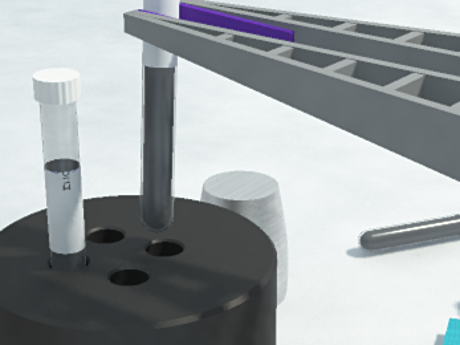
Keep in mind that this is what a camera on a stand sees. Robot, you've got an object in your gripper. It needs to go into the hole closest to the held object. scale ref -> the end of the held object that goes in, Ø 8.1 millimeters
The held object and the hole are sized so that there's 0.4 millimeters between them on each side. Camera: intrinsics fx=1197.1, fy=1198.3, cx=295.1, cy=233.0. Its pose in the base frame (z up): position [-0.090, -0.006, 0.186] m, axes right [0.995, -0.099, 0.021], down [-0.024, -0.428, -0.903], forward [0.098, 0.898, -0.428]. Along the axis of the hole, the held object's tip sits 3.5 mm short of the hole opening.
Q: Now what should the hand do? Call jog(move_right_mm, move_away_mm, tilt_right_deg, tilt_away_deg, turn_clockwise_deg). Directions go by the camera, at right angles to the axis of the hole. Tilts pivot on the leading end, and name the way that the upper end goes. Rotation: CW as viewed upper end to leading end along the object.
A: jog(1.8, -1.8, -3, -7, 0)
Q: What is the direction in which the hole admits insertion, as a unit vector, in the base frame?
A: [0.00, 0.00, -1.00]
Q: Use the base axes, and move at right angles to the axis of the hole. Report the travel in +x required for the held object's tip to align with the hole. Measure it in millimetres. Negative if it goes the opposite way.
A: 2
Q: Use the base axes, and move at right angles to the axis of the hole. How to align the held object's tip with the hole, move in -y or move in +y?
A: -y
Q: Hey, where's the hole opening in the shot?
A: [164, 247]
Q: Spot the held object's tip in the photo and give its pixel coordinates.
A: [156, 231]
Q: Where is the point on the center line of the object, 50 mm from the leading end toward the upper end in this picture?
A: [160, 23]
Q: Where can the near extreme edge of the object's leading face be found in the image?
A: [156, 233]
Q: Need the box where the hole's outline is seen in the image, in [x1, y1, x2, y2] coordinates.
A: [145, 239, 182, 255]
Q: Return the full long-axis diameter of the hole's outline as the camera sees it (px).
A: 37 px
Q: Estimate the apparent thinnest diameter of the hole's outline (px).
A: 16 px
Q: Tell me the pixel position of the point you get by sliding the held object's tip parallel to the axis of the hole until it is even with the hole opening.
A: [156, 244]
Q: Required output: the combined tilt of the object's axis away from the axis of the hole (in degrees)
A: 8°
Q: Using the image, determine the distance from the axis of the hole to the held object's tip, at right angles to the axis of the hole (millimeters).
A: 3 mm
